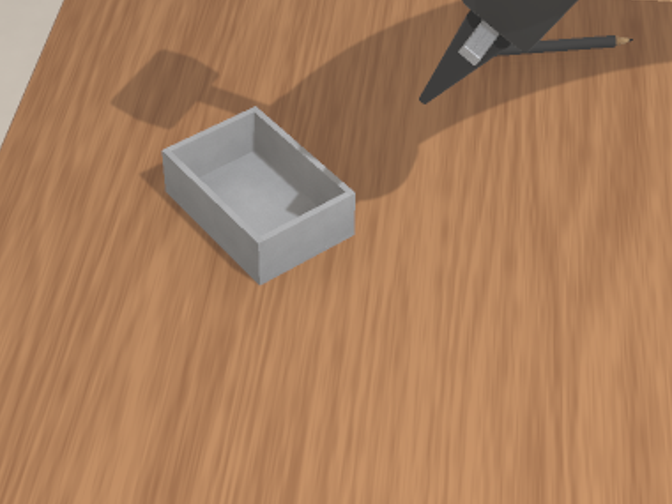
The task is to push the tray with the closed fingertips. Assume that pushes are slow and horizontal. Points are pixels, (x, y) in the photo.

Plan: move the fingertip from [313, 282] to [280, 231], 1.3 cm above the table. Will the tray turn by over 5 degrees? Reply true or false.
false
